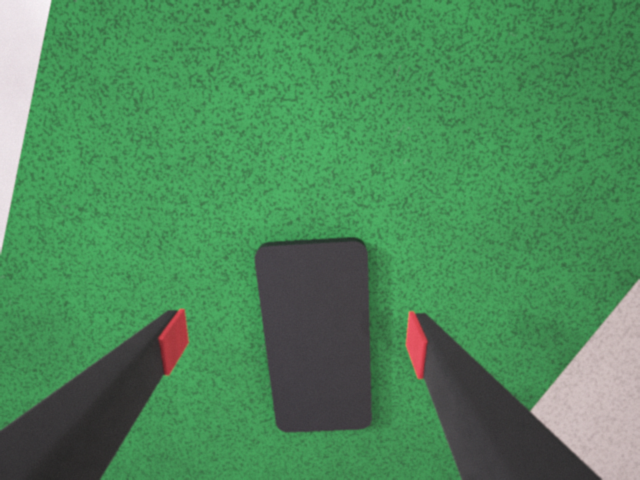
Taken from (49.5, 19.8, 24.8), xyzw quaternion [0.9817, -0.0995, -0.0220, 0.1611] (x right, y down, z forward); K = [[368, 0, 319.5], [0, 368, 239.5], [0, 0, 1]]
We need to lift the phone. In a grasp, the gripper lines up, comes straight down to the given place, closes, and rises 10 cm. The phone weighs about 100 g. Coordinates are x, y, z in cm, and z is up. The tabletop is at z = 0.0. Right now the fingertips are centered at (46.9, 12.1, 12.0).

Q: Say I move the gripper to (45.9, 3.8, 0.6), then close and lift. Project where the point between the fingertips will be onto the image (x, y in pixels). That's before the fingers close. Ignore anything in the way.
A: (318, 341)

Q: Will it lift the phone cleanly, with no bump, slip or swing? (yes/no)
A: yes

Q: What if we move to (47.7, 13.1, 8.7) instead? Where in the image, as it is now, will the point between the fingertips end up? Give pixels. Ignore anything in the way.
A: (314, 267)
